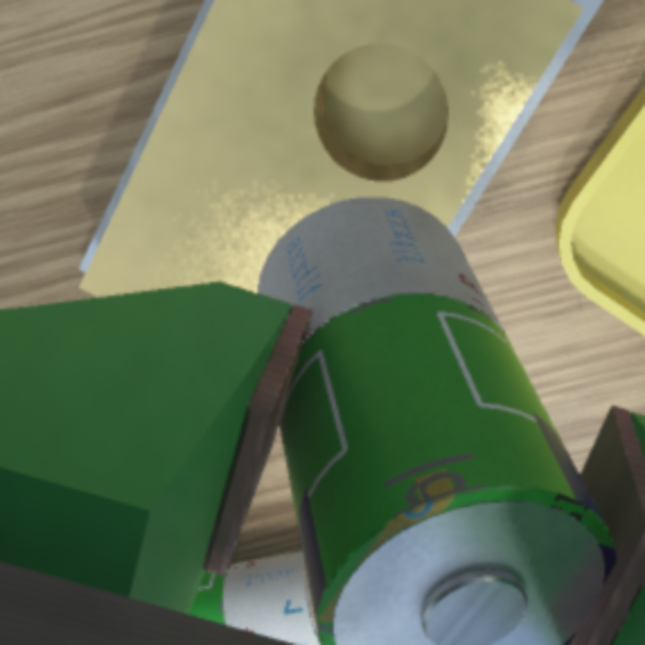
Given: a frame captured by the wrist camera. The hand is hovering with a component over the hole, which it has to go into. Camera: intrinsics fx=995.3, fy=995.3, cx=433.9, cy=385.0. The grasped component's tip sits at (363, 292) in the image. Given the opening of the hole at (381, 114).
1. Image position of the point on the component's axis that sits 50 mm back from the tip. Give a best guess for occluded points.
(472, 605)

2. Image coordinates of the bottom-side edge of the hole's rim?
(382, 181)

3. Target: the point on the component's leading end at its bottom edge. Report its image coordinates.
(362, 377)

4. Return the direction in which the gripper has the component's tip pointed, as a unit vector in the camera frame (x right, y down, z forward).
[-0.24, -0.59, 0.77]

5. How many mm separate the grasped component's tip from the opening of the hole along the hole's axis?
Hard to tell when looking along the axis: roughly 72 to 93 mm. A side view would help.

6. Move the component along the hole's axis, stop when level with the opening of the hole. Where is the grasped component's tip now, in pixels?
(401, 155)

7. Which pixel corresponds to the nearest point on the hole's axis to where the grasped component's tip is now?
(328, 228)

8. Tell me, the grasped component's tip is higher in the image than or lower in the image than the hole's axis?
lower

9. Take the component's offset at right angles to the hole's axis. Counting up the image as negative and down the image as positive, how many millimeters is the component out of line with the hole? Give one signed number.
+7.9 mm

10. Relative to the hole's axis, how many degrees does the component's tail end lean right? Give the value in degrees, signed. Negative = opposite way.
15

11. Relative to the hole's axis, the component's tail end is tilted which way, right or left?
right

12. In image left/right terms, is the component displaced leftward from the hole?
No

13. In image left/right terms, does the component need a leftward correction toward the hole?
Yes

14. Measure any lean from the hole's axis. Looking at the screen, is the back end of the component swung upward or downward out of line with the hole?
downward

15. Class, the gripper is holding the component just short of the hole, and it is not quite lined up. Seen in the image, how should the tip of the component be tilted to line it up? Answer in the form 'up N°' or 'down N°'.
down 13°
